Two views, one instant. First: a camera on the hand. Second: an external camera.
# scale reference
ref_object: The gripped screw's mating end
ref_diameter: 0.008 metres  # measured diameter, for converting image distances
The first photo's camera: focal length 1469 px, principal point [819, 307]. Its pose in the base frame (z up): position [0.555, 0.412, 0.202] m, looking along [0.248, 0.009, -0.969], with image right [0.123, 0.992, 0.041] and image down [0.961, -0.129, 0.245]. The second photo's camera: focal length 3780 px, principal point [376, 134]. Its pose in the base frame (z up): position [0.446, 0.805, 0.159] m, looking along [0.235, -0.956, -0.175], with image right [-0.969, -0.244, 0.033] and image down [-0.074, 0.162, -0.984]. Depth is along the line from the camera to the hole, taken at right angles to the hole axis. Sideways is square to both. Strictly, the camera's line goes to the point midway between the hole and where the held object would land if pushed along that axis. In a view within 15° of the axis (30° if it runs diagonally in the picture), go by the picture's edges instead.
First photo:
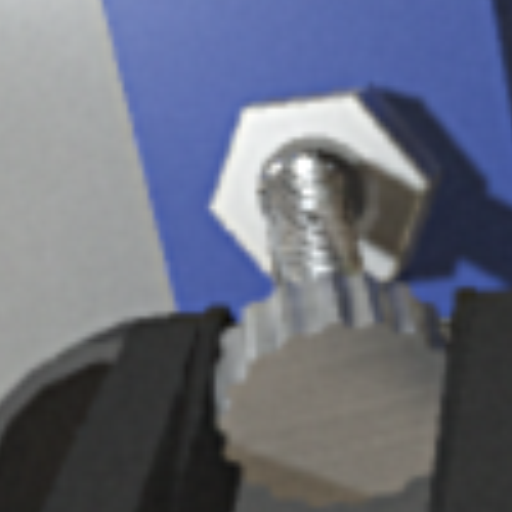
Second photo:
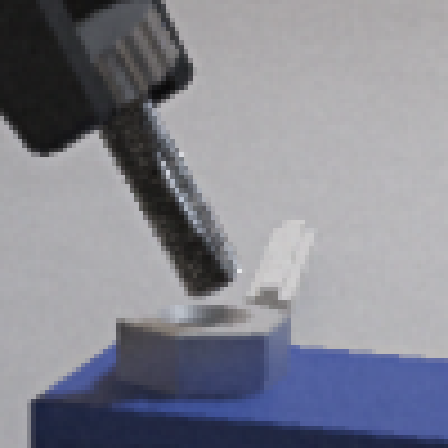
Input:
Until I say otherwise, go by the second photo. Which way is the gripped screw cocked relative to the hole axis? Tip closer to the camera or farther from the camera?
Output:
Farther

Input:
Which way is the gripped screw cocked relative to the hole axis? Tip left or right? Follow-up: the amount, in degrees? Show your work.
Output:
Tip at [216, 281]
30 mm back along its center line: [102, 77]
If it were straight, that would be at [222, 42]
The difference has a component of 118.3 px left
At about 8.21 px/mm, that's 118.3 / 8.21 = 14.4 mm
Its back end leans asin(14.4 / 30) = 29° that way, so its tip points right
Answer: Right, 29°

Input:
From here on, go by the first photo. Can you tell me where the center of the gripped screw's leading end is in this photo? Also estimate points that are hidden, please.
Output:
[303, 188]

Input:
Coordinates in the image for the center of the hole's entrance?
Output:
[318, 195]

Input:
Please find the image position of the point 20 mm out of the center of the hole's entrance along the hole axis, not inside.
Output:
[252, 234]

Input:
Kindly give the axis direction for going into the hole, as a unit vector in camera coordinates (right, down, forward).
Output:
[-0.04, -0.24, 0.97]

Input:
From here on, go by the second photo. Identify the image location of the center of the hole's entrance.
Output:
[204, 315]

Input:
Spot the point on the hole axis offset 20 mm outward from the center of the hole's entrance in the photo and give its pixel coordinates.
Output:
[208, 156]

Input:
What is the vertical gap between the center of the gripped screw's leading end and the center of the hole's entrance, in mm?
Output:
4.4 mm

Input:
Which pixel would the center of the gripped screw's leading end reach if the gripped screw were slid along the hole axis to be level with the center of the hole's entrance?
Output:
[215, 316]

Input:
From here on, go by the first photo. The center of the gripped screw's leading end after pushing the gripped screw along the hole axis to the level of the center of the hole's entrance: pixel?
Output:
[316, 181]
